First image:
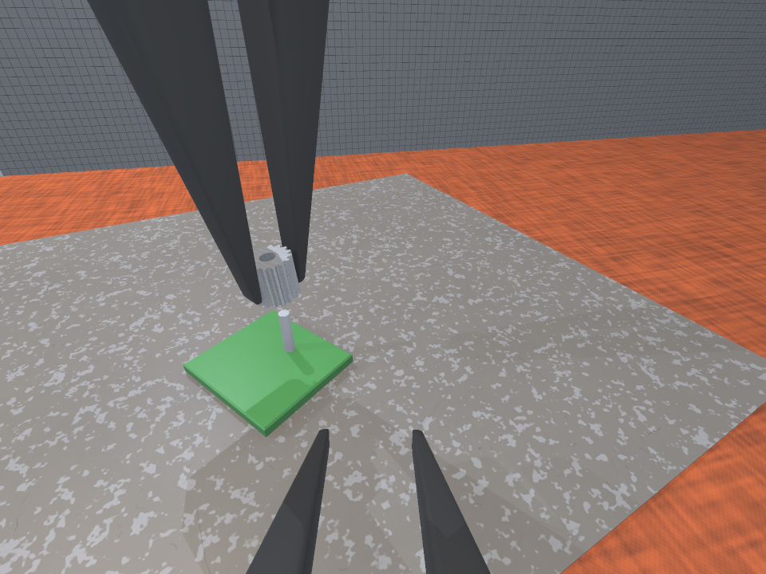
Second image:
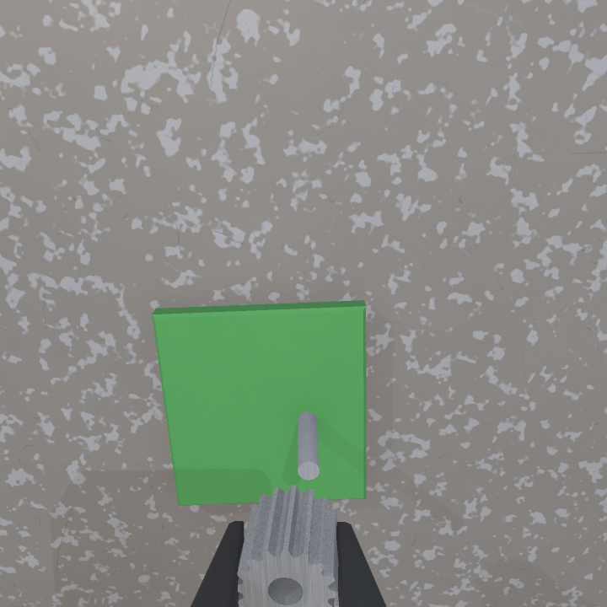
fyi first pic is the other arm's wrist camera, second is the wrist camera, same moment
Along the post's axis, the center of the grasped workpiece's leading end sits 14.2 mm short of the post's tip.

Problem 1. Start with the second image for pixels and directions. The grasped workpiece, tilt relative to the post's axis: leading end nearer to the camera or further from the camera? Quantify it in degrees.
further, 1°
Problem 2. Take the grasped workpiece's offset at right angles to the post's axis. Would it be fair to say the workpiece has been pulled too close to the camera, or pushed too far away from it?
pushed
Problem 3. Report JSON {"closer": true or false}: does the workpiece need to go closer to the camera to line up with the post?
{"closer": true}
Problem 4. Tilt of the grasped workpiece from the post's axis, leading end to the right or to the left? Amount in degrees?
right, 5°
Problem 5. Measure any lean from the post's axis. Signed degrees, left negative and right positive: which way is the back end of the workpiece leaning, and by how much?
-5°
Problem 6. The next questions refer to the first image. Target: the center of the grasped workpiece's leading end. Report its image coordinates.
(277, 294)
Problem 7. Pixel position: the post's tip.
(283, 313)
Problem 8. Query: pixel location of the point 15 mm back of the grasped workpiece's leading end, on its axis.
(269, 265)
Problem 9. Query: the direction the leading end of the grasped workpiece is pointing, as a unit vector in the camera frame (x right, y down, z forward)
[0.06, 0.79, 0.61]
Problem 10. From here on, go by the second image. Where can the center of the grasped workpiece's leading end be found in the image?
(293, 523)
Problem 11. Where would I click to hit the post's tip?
(308, 470)
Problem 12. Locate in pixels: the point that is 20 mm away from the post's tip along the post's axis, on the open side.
(310, 530)
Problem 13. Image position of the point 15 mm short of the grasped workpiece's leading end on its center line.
(287, 574)
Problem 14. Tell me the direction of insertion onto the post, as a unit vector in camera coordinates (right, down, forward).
[-0.01, -0.36, 0.93]
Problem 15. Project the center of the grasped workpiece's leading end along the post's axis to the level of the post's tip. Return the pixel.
(294, 482)
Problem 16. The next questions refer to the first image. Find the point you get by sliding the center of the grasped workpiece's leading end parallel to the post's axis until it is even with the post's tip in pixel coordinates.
(282, 319)
